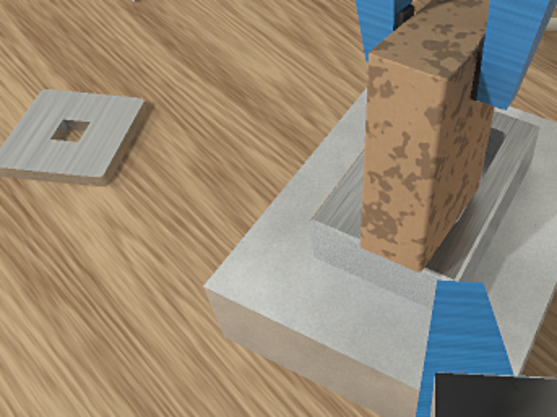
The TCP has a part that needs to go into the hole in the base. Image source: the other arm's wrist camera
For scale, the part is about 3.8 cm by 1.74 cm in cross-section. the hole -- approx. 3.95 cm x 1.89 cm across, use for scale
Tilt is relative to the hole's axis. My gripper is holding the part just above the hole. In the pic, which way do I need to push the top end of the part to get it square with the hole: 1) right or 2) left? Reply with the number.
2
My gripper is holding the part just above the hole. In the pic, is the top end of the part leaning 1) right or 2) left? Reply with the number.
1
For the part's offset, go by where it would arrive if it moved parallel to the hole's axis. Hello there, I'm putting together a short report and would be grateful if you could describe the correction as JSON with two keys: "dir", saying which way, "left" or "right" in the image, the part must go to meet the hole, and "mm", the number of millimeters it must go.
{"dir": "right", "mm": 7.4}
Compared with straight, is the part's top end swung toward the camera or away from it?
The top end is swung away from the camera.
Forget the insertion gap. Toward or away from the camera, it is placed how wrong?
Too much toward the camera
